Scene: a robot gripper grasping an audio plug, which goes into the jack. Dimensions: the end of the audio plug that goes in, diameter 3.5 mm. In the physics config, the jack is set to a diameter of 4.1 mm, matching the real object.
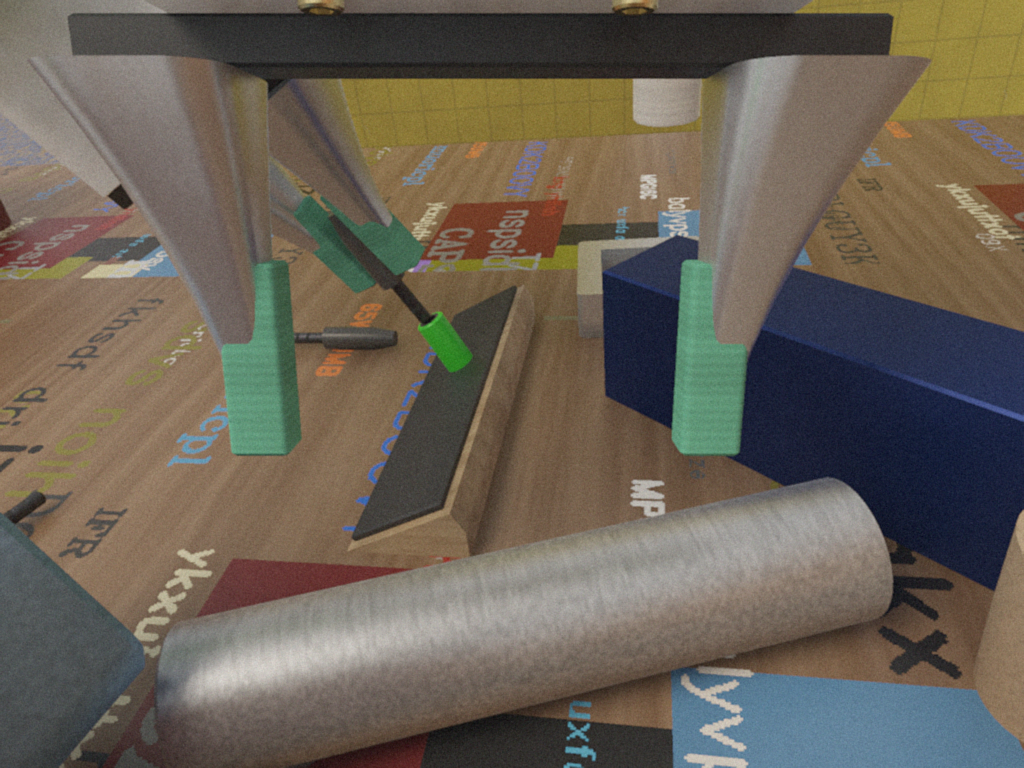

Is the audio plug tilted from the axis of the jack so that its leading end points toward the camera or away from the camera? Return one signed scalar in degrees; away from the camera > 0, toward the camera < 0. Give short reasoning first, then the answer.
If it were straight, the audio plug would be seen about 74° from end-on
It's seen about 69° from end-on
Its back end leans 74 - 69 = 5° toward the camera, so its leading end points away from the camera
Answer: 5

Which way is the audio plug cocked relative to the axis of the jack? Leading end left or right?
right
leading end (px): [426, 320]
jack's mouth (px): [429, 320]
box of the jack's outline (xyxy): [422, 315, 435, 324]
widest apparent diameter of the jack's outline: 15 px
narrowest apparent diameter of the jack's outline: 4 px
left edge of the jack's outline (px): [422, 324]
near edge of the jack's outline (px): [430, 321]
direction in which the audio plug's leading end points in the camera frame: [0.54, 0.68, 0.49]
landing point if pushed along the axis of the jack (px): [427, 320]
